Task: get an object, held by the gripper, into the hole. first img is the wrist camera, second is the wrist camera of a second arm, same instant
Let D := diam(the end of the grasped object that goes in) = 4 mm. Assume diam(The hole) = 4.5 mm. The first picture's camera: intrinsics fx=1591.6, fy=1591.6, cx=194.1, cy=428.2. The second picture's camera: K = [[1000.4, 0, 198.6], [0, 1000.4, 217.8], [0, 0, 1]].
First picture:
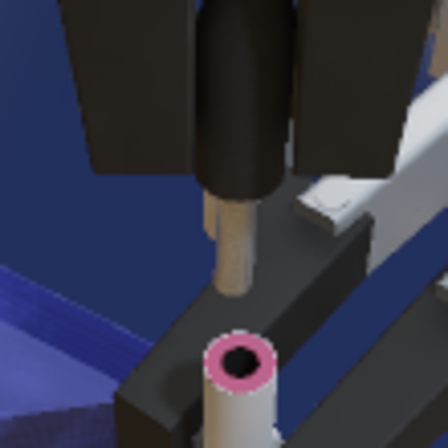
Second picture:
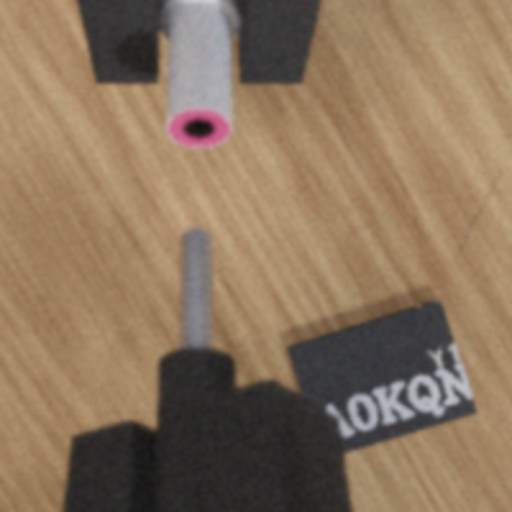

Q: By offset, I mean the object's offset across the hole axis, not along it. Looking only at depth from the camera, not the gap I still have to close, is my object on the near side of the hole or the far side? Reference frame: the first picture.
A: It's on the near side.
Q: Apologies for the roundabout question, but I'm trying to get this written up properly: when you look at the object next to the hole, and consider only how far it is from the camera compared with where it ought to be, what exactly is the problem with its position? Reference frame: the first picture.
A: It's too close to the camera
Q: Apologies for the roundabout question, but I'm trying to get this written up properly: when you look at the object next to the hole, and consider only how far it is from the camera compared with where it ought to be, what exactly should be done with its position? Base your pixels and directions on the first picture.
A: Move it farther from the camera
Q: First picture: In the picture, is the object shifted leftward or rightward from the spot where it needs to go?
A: It's shifted leftward.
